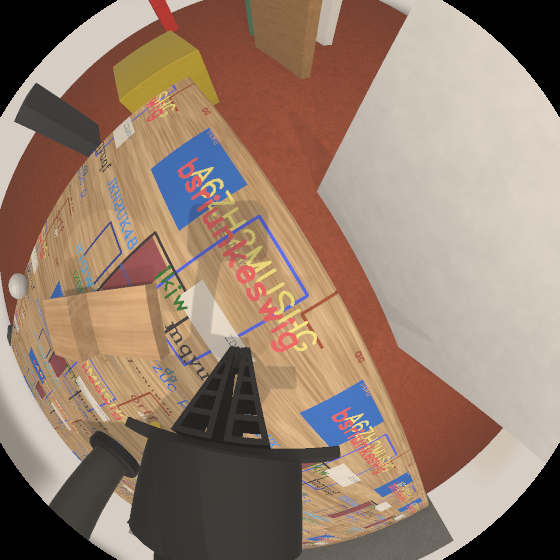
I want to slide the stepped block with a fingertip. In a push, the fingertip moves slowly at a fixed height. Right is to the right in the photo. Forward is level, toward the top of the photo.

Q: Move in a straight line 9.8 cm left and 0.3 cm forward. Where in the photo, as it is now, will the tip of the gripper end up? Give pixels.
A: (122, 333)

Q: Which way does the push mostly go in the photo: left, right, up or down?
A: left

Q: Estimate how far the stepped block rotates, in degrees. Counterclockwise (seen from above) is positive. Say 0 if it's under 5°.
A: 0

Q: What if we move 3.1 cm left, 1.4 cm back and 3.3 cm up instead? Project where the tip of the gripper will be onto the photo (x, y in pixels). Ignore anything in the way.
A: (177, 393)
